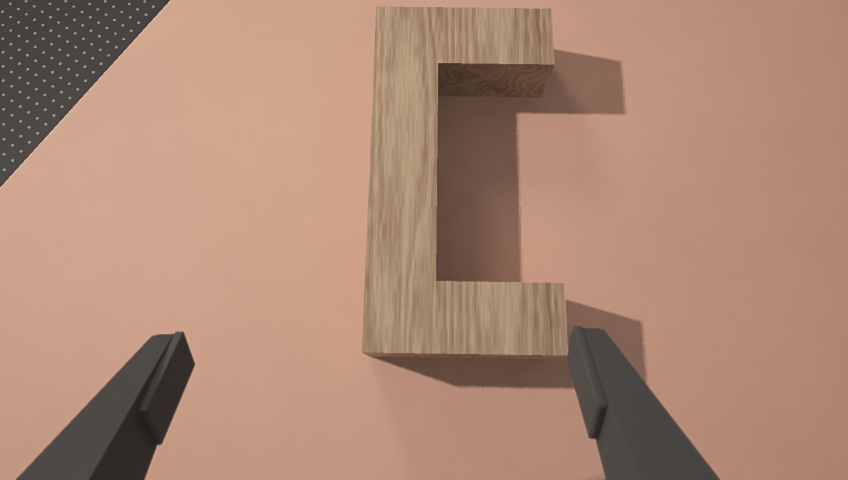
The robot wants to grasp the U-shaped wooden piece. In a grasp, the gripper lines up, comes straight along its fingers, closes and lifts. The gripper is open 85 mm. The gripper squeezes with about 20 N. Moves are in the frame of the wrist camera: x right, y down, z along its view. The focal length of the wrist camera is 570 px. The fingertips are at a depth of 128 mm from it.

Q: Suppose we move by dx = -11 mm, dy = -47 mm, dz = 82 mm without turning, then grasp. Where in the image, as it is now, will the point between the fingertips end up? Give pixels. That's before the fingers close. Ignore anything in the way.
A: (368, 177)

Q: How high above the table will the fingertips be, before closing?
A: 19 mm

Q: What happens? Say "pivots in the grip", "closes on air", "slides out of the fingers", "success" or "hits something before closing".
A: success
